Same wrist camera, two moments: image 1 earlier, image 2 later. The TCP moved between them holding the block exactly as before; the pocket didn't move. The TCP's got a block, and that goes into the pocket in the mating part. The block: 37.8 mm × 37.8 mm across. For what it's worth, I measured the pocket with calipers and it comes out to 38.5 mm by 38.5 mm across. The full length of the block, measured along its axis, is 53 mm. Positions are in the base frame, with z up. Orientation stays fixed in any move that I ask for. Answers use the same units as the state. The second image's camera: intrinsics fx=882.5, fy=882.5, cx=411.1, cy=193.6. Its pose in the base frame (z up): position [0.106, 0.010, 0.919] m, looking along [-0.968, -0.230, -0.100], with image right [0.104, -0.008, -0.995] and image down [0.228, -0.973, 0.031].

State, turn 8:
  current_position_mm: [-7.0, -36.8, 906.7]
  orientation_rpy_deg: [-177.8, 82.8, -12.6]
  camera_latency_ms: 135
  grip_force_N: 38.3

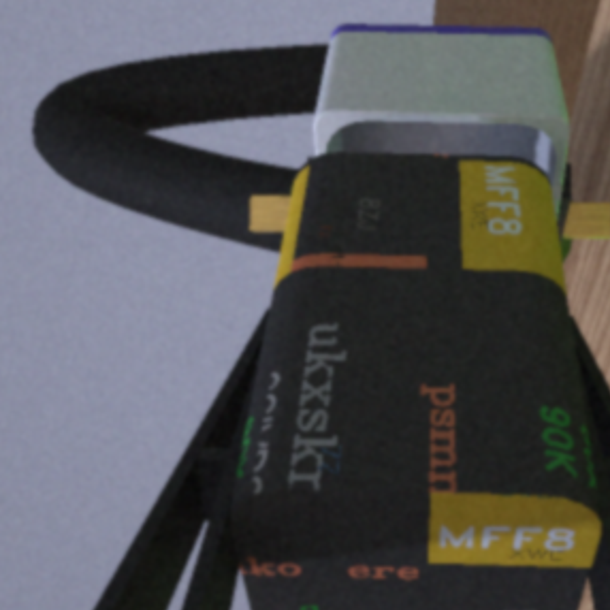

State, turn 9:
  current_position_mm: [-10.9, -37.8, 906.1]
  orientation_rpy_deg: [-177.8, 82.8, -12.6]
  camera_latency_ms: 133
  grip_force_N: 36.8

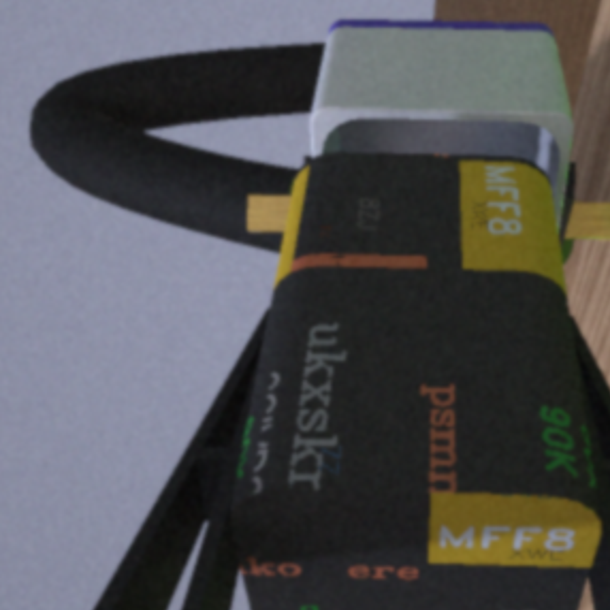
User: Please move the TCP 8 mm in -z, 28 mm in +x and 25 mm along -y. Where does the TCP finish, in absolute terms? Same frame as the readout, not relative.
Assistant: [17.1, -62.8, 898.1]
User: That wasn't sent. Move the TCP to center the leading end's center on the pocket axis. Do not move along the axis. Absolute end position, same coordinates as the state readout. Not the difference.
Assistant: [-12.1, -41.3, 903.2]
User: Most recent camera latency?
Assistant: 133 ms
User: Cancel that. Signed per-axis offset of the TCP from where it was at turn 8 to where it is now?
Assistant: [-3.9, -1.0, -0.6]
